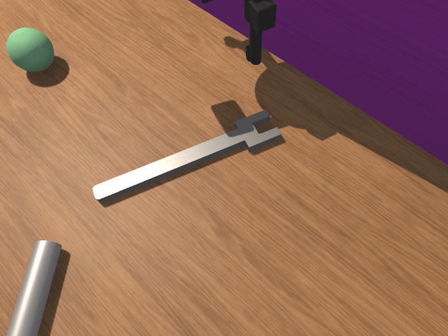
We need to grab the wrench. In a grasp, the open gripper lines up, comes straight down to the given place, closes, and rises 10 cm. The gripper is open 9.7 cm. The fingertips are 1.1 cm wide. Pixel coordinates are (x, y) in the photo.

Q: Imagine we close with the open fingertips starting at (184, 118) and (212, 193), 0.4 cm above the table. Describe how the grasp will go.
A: It's held firmly, and lifts cleanly.
